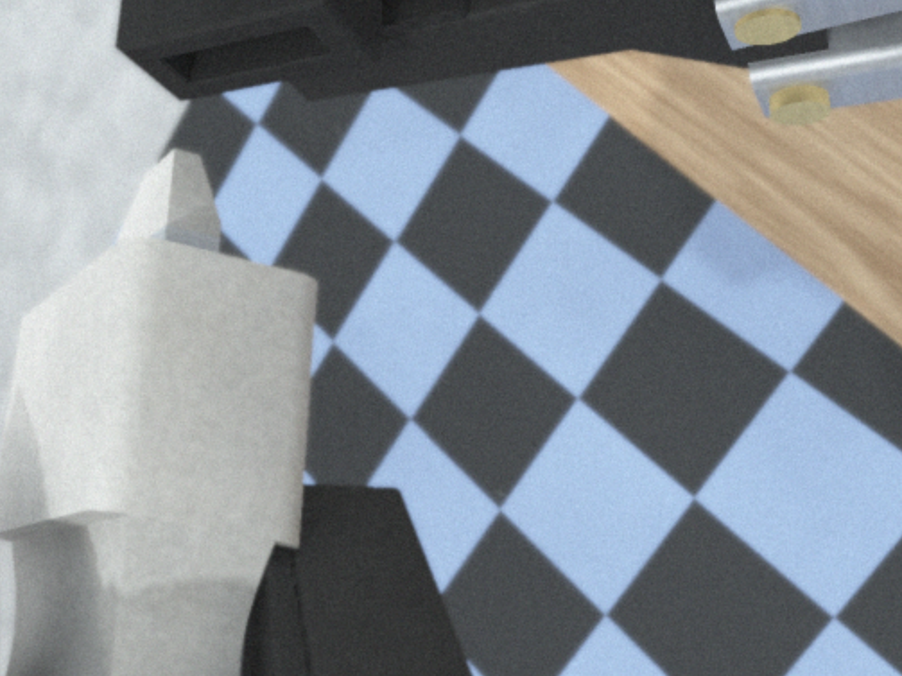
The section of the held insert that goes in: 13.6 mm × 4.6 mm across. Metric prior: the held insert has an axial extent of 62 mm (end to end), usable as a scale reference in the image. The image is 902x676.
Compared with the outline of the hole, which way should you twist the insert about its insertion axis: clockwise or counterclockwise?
Twist it clockwise.
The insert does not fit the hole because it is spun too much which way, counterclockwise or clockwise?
counterclockwise
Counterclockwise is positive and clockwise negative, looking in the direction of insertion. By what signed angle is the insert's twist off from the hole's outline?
+36.3°
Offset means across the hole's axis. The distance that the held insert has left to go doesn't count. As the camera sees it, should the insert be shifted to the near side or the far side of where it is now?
the near side
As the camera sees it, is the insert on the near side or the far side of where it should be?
the far side
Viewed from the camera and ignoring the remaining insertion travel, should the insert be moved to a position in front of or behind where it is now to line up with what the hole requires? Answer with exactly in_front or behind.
in_front
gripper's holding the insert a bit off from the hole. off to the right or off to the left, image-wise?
to the left
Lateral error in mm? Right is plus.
-5 mm
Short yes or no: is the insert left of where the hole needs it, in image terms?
Yes
